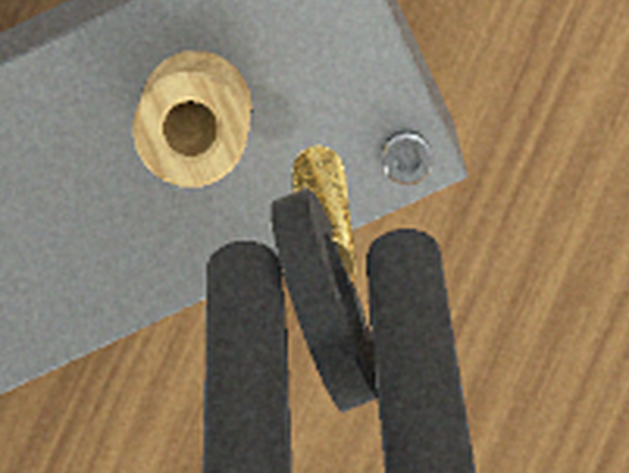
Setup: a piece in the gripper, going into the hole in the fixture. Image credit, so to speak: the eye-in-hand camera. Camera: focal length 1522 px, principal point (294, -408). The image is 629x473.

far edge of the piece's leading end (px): (314, 197)

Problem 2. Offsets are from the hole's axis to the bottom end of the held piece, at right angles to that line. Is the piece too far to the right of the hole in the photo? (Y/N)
Y

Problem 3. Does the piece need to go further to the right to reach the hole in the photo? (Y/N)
N

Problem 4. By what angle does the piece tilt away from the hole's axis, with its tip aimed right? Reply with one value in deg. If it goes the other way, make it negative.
-1

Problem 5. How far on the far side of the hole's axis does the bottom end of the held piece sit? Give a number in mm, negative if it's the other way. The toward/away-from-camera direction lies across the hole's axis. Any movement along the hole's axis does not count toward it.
1.3

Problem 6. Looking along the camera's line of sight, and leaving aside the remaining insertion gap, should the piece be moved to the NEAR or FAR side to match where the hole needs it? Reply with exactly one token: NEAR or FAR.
NEAR
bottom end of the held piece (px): (318, 171)
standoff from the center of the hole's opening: 4.0 mm
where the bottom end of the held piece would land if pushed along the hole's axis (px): (318, 158)
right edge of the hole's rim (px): (217, 133)
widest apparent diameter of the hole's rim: 56 px
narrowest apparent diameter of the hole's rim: 55 px
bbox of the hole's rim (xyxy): [162, 102, 217, 158]
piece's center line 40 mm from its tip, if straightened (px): (317, 345)
